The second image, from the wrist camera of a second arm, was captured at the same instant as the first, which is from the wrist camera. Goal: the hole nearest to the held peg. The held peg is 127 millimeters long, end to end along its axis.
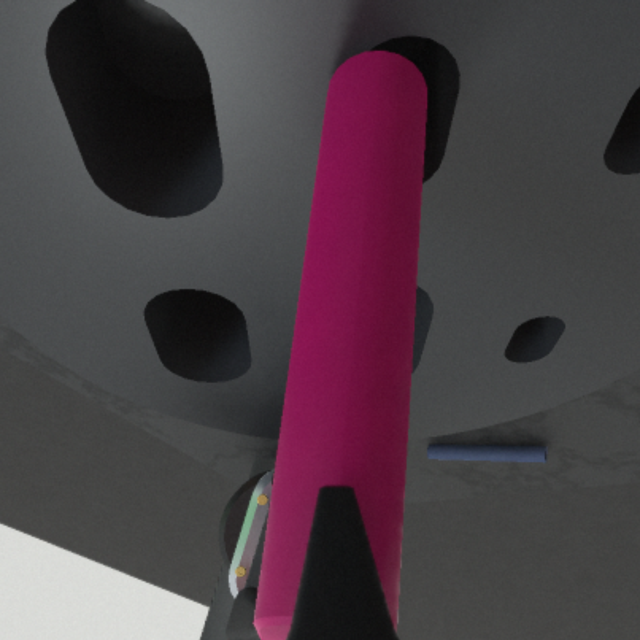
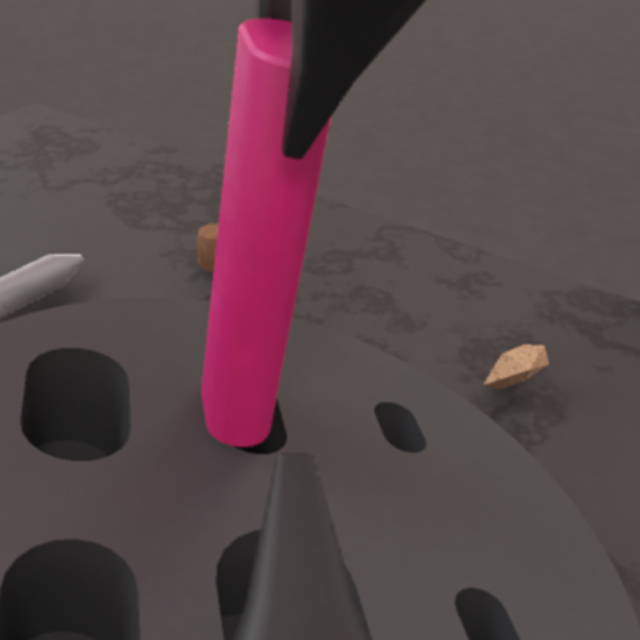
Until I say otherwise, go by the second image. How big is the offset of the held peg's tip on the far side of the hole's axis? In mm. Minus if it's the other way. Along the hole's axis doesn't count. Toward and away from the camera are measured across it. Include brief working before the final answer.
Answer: The second image: tip at [234, 410], hole at [249, 413]
The first image: tip at [373, 129], hole at [398, 124]
Let g be the gap along the axis, d the offset away from the second image's camera, and s the offset to the right in the second image
s ≈ -5.8 mm
In the second image it looks -0.4 mm out along the axis: 0.78 g + 0.62 d + 0.01 s = -0.4
In the first image it looks 0.2 mm out along the axis: 0.64 g - 0.67 d + 0.38 s = 0.2
Solving: g = 1.4 mm, d = -2.3 mm
=> -2.3
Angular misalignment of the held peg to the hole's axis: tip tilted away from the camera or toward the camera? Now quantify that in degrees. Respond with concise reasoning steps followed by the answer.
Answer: Tip at [234, 410]
50 mm back along its center line: [251, 296]
If it were straight, that would be at [267, 297]
The difference has a component of 2.6 px toward the camera
At about 1.5 px/mm, that's 2.6 / 1.5 = 1.7 mm
Its tail end leans asin(1.7 / 50) = 2° that way, so its tip points away from the camera
=> 2° away
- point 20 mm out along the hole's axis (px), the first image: [402, 185]
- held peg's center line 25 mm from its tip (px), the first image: [366, 206]
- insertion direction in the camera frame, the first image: [0.00, -0.93, 0.38]
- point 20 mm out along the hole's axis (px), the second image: [262, 372]
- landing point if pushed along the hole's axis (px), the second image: [233, 413]
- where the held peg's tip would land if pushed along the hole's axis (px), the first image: [373, 125]
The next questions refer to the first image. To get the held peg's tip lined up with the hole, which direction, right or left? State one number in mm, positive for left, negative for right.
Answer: -6.2
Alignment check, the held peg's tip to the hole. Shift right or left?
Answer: right
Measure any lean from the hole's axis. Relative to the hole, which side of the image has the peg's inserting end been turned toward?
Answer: Right
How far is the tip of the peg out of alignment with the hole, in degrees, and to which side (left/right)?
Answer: 6 degrees, right
